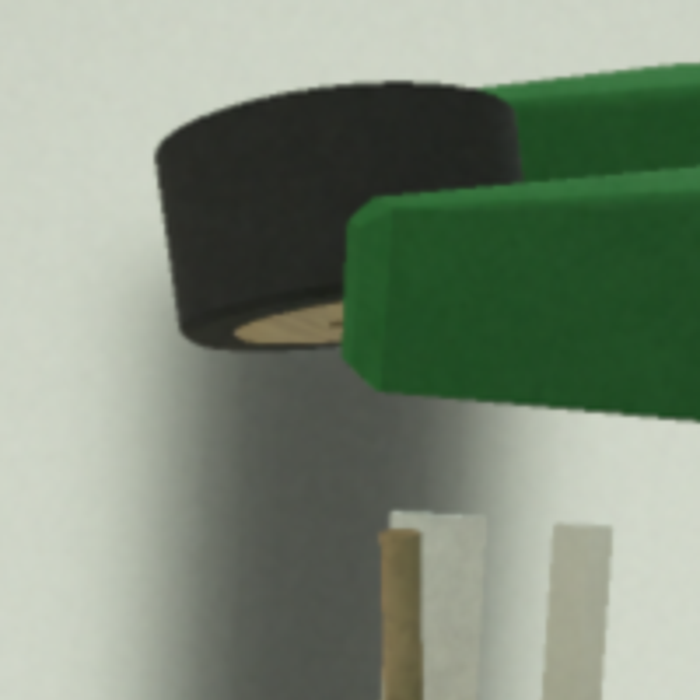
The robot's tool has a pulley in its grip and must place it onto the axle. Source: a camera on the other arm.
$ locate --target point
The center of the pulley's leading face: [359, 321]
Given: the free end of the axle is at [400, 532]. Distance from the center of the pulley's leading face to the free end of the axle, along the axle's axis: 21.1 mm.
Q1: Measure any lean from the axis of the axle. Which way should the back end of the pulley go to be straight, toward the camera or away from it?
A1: Toward the camera, by 13°.

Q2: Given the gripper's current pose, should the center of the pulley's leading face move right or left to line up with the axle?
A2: Right

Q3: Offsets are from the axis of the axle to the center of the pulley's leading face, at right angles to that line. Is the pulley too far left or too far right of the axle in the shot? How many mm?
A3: Left, 3.4 mm

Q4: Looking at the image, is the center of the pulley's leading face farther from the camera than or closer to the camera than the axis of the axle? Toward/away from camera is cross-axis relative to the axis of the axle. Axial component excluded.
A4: Closer

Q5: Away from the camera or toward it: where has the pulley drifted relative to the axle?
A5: Toward it

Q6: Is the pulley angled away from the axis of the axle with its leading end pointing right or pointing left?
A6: Right
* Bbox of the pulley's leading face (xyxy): [180, 283, 536, 353]
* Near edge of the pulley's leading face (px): [351, 291]
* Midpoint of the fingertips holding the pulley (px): [272, 242]
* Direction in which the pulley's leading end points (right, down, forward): [0.12, 0.99, 0.12]
